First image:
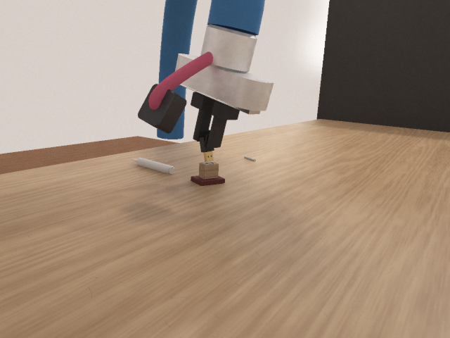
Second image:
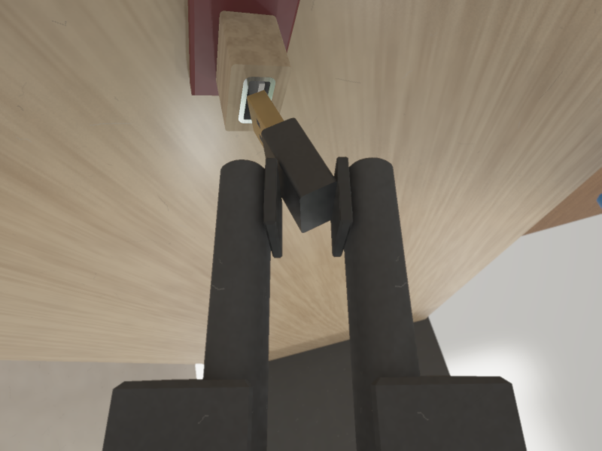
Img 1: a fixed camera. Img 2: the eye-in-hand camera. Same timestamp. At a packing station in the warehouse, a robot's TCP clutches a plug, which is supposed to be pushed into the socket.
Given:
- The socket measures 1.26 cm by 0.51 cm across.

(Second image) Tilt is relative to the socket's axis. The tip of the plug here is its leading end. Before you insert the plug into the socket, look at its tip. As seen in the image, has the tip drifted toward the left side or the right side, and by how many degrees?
The left side, 13.8 degrees
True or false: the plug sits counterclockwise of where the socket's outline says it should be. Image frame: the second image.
True.
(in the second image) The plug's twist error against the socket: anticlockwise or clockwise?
The twist error is anticlockwise.
